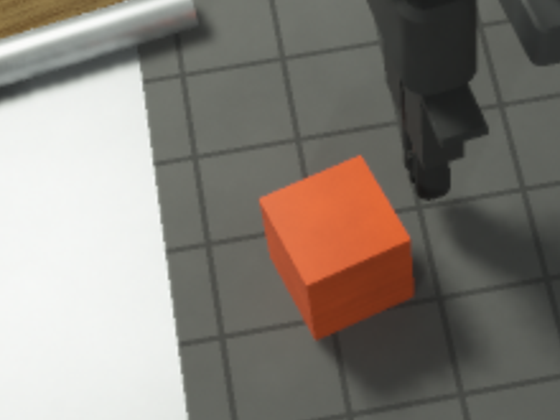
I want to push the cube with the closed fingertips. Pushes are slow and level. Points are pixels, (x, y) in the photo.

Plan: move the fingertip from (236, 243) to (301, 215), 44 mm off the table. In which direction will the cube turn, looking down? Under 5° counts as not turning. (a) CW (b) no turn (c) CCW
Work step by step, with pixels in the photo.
In the photo, it goes mostly right.
The center of mass is at (337, 248). Projected to the push's height, it's at (334, 225).
The push's line passes above the center of mass.
Pushing right, above the center of mass, turns it clockwise.
Answer: a
